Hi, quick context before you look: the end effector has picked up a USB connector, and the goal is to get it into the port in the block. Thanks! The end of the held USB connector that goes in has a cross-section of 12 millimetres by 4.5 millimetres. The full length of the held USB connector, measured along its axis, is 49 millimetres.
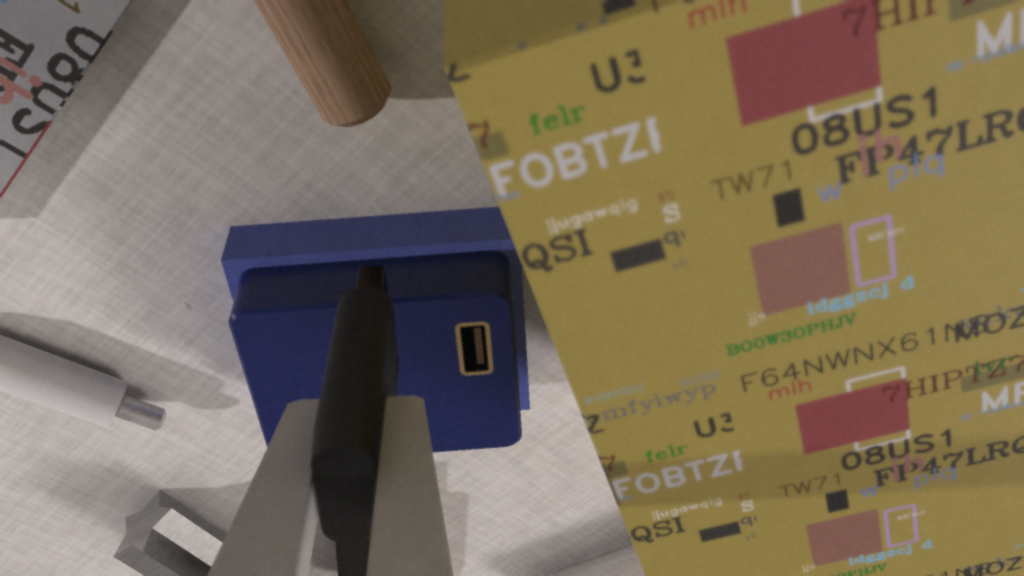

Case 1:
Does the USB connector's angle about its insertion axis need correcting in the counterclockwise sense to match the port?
Yes.

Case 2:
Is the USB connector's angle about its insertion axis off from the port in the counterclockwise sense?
No.

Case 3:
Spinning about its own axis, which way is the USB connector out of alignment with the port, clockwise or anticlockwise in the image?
It's out clockwise.

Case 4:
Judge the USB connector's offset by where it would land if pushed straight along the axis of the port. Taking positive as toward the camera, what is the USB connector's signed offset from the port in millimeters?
+23 mm

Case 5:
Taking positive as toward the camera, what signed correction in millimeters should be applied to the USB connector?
-23 mm

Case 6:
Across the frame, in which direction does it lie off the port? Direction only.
left

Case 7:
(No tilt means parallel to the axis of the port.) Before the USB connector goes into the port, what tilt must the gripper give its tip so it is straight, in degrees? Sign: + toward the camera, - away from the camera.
+6°
